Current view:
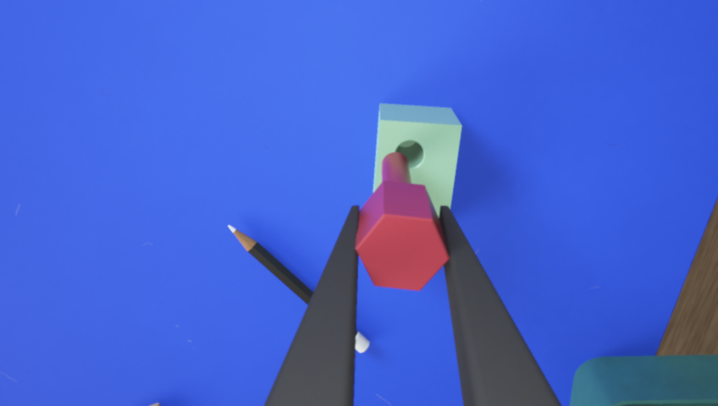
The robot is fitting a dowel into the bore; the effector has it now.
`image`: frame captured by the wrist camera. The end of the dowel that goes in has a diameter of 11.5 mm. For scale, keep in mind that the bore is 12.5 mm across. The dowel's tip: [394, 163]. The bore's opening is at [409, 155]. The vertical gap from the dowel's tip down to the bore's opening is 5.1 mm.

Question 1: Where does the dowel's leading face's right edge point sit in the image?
[404, 162]
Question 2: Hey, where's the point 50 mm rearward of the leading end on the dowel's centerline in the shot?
[398, 209]
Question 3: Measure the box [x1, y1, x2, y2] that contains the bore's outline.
[395, 141, 424, 168]
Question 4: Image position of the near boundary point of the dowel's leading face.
[393, 154]
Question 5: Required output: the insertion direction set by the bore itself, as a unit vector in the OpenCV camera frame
[0.03, -0.38, 0.92]
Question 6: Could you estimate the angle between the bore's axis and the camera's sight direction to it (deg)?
18 degrees
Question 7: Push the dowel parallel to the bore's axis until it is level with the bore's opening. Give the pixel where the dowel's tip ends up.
[394, 160]
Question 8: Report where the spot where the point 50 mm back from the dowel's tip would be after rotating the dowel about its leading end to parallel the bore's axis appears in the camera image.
[399, 209]
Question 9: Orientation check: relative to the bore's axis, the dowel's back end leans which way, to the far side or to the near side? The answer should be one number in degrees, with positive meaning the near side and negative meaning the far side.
0
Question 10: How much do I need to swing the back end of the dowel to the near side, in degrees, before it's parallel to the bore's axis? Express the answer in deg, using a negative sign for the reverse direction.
0
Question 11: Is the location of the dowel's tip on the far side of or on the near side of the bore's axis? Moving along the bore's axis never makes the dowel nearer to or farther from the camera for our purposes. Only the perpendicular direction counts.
Far side
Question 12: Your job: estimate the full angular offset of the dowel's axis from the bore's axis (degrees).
0 degrees
